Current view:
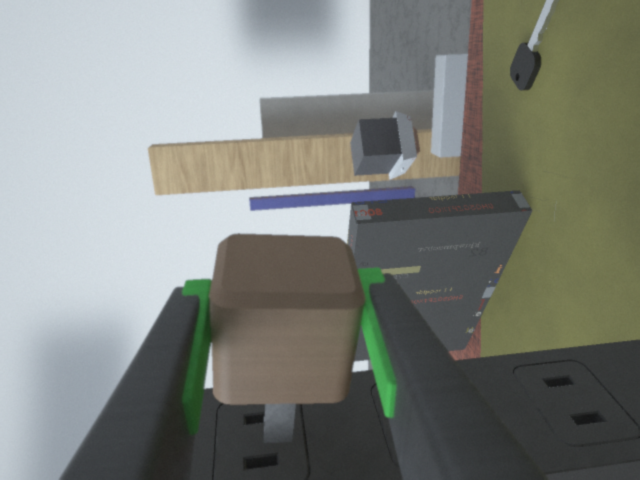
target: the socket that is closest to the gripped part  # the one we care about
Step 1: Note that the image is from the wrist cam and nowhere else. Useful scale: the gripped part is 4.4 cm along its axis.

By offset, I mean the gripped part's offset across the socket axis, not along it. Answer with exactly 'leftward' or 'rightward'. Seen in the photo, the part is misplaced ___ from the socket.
rightward
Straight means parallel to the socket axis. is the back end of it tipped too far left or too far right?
right
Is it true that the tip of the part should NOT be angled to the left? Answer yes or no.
yes
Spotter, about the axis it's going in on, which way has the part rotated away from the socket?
Clockwise
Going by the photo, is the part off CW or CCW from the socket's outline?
It's off 2° CW.
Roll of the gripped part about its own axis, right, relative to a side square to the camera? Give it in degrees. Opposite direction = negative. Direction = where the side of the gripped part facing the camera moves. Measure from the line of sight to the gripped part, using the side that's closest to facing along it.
4
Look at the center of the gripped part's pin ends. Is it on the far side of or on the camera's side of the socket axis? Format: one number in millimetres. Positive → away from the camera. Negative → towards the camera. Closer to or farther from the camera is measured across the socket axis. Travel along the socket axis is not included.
-1.3
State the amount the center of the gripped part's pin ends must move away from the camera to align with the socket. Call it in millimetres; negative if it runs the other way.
1.3
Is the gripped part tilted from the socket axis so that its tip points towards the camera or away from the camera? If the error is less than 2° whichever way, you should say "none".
Away
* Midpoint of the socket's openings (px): (260, 438)
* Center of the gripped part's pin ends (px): (277, 416)
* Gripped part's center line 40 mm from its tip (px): (286, 279)
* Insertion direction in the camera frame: [0.01, 0.88, 0.48]
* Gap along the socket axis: 8.1 mm
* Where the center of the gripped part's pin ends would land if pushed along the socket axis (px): (279, 439)
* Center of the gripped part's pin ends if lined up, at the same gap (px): (257, 415)
